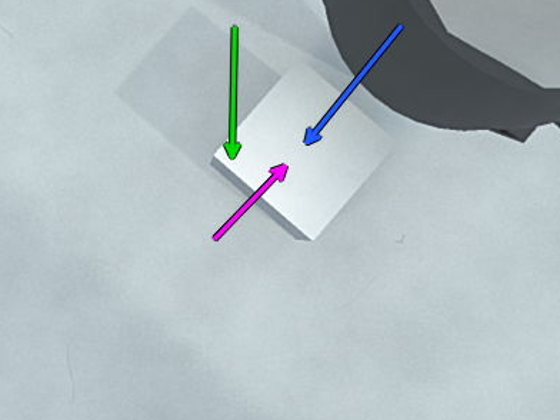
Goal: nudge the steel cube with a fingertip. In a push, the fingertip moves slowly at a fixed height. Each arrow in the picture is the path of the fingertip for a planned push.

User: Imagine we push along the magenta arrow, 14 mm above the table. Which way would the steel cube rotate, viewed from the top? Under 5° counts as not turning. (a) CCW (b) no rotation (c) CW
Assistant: b
